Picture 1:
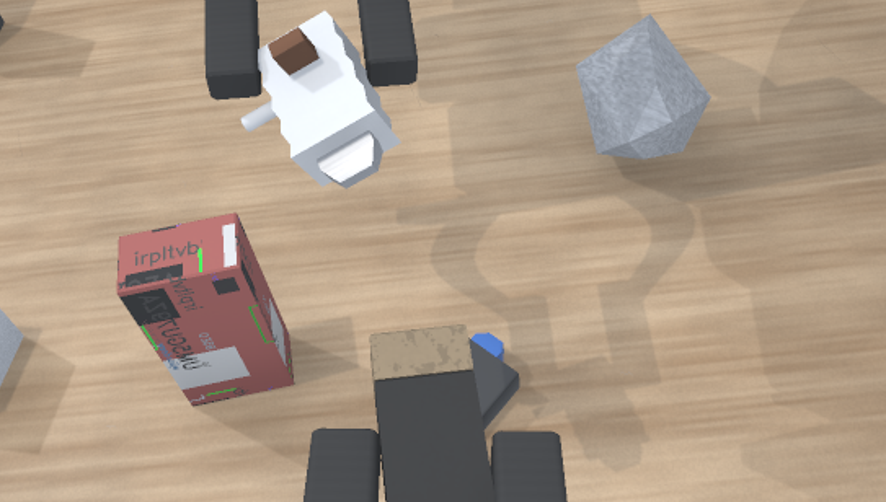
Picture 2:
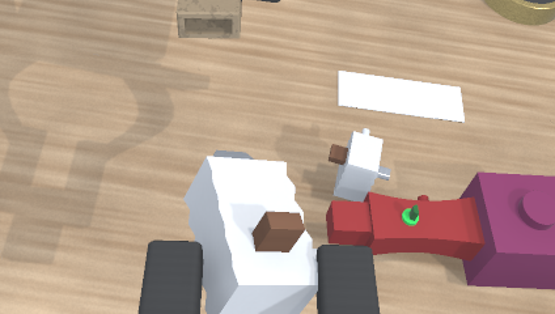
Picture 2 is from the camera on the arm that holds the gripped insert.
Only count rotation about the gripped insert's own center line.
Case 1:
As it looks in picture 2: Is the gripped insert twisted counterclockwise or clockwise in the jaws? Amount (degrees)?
clockwise, 23°
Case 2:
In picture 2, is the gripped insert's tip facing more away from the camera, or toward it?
away
